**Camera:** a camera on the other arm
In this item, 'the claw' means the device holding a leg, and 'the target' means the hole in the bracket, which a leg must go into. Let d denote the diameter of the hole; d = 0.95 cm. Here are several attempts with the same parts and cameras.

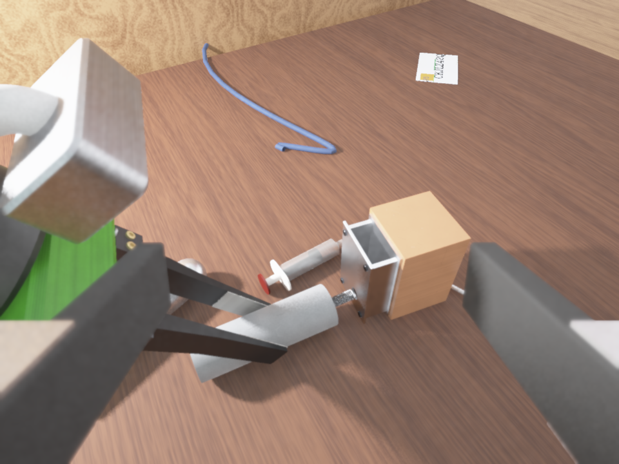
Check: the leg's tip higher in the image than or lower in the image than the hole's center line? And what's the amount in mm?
0.2 mm lower

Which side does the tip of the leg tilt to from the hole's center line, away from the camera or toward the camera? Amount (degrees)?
3° away
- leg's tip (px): (352, 294)
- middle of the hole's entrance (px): (354, 293)
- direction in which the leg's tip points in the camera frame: [0.90, -0.33, 0.28]

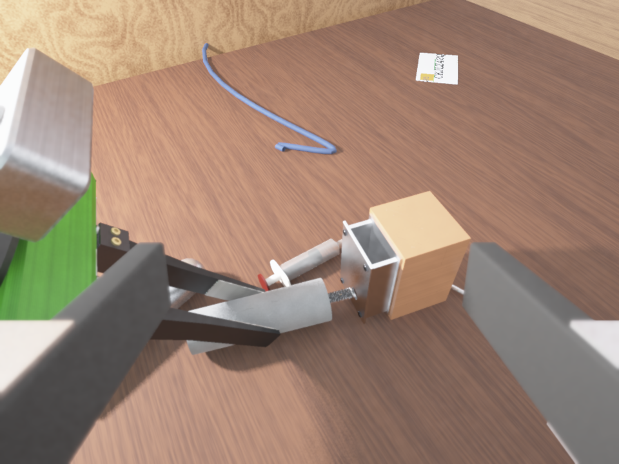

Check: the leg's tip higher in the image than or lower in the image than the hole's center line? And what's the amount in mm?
1.1 mm higher

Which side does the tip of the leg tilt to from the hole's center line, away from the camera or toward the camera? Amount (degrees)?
3° toward
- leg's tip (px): (351, 292)
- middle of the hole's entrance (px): (354, 293)
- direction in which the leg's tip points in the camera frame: [0.96, -0.21, 0.16]
